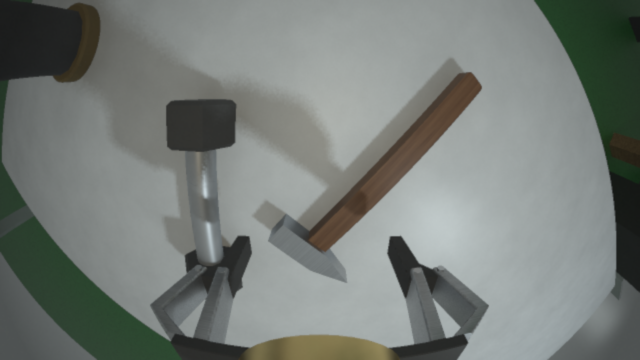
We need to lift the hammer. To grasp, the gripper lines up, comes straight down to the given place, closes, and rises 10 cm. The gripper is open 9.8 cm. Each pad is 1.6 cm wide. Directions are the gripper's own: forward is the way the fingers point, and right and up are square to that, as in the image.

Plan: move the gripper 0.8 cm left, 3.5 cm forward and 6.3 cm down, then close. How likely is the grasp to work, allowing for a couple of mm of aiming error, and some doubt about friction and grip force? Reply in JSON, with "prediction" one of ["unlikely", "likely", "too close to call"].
{"prediction": "too close to call"}
